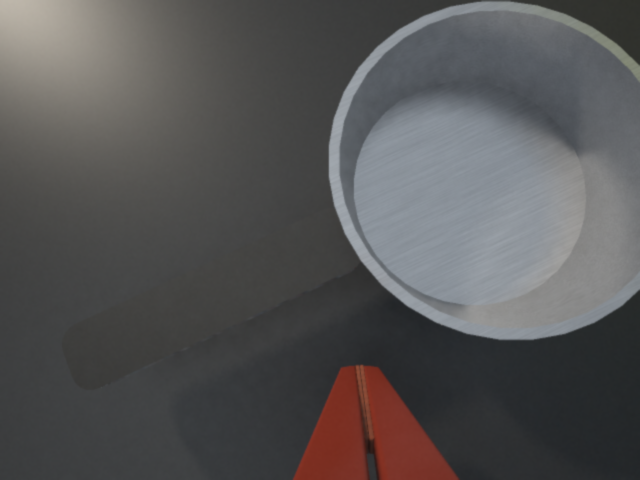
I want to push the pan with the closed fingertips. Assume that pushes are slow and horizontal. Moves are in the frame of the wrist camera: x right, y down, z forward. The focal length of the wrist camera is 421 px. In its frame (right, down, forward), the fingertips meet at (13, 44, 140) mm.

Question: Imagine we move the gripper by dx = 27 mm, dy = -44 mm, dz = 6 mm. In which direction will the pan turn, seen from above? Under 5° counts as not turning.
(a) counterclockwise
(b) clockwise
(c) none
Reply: c

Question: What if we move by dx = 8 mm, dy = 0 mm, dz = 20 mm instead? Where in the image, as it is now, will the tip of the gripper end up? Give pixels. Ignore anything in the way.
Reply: (375, 355)

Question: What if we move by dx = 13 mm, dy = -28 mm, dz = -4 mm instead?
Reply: (400, 287)

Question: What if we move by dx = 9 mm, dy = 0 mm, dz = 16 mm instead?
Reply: (380, 358)
